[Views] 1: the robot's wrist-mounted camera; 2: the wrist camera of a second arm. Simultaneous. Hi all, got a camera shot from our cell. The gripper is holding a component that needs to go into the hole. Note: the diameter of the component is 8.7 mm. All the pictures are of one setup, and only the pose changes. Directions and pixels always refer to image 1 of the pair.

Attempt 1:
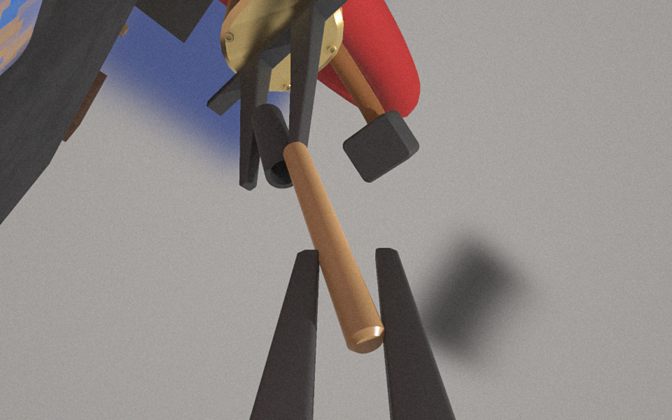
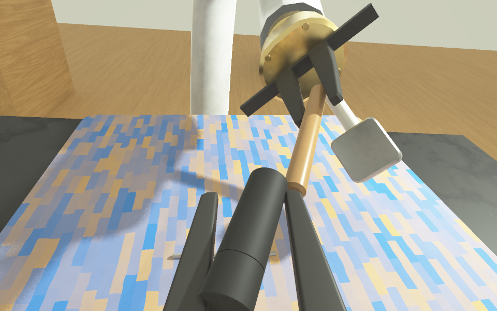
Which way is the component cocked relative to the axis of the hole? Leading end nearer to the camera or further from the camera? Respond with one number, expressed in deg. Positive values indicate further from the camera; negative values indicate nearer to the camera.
0.0
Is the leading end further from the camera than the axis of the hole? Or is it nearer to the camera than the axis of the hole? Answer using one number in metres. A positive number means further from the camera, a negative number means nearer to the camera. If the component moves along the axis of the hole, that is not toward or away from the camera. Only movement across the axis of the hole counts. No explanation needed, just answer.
-0.0076
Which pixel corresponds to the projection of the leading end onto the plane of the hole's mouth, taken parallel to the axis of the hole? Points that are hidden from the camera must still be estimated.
(294, 150)
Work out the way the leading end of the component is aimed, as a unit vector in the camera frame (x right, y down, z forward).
[-0.27, -0.61, 0.74]
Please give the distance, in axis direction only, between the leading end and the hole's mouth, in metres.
0.0004 m

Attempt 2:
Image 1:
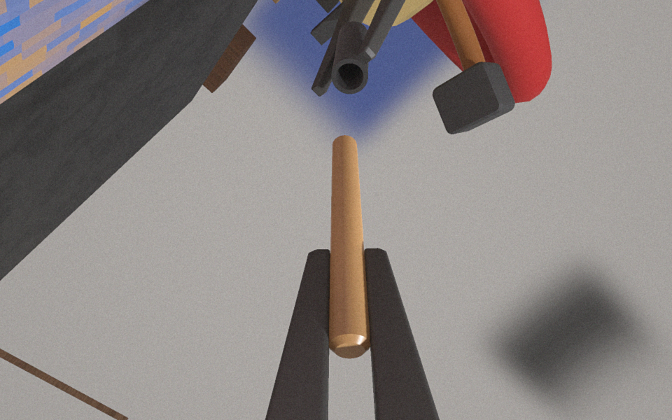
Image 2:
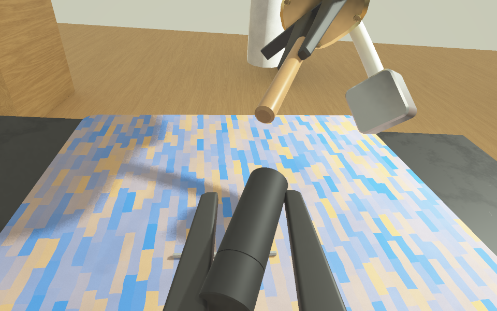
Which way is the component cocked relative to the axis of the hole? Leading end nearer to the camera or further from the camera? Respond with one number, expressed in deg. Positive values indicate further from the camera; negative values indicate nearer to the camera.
0.4
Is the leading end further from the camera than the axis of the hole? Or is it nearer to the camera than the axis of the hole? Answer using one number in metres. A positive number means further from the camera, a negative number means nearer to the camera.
0.0127
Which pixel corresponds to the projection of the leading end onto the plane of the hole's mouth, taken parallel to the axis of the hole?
(347, 107)
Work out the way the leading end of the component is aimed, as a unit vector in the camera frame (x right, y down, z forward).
[0.00, -0.66, 0.75]
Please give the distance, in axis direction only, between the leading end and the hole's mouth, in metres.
0.0276 m

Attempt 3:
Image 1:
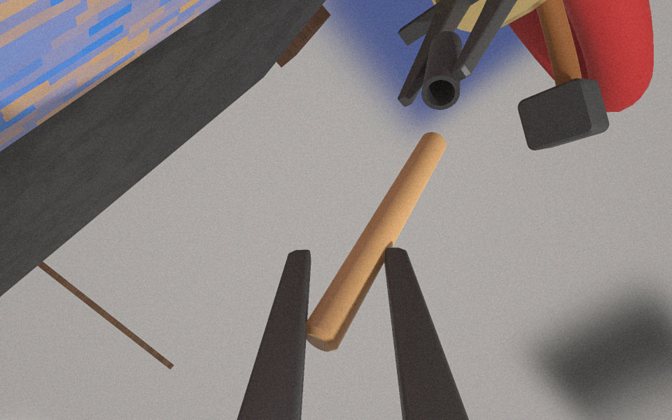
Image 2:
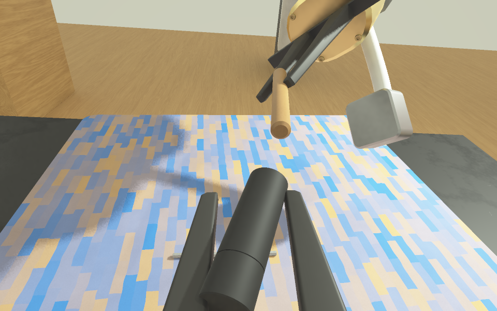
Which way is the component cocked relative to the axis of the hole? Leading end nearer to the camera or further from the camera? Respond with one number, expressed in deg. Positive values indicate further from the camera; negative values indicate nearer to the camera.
-1.9
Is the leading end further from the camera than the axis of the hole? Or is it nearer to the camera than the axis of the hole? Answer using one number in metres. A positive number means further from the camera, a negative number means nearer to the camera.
0.0028
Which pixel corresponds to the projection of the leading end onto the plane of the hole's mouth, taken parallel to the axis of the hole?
(439, 99)
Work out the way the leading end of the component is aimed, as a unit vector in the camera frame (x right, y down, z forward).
[0.47, -0.65, 0.60]
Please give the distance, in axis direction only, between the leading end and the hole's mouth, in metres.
0.0286 m

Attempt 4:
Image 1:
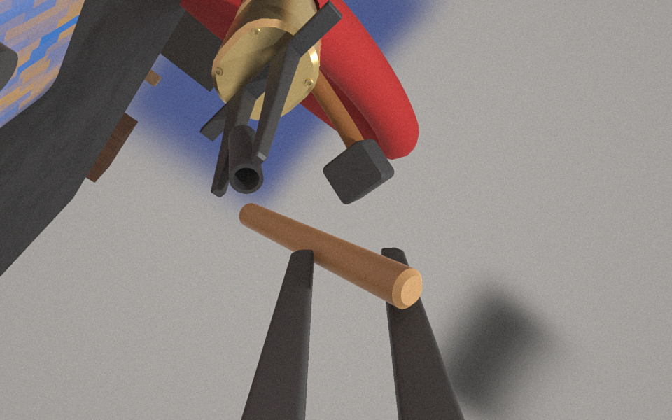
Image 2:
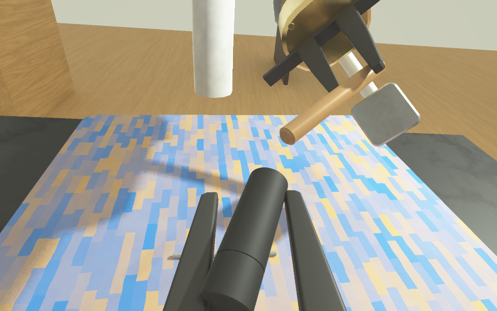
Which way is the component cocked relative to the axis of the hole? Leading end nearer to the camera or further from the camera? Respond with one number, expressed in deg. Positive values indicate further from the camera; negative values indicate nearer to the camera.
18.3
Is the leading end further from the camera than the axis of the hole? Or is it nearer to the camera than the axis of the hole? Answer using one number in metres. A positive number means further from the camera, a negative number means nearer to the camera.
-0.0006
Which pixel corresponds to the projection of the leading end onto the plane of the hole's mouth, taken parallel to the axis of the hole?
(246, 177)
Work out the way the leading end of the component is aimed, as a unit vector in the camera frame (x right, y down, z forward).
[-0.59, -0.19, 0.79]
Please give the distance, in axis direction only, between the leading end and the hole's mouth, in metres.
0.0281 m

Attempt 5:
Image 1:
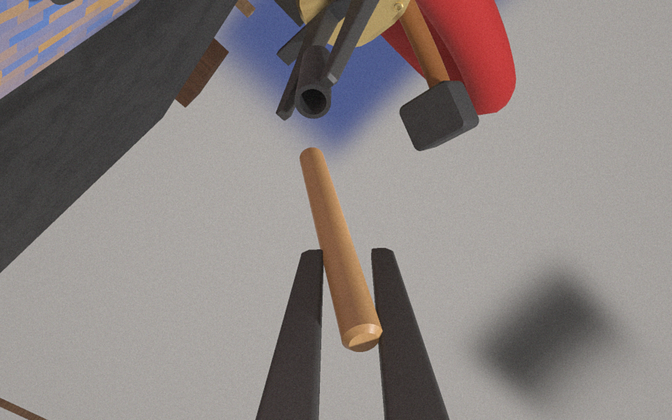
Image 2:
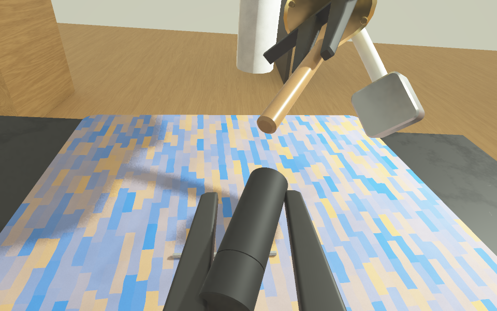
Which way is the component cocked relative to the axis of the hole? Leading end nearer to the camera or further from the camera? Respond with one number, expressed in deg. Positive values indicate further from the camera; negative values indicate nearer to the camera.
5.0
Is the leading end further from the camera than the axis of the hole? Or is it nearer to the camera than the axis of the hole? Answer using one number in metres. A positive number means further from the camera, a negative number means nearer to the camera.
0.0103
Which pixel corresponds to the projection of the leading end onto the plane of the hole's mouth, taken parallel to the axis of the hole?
(313, 126)
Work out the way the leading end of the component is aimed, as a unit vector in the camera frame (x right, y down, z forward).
[-0.18, -0.58, 0.79]
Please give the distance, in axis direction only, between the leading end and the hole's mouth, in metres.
0.0224 m
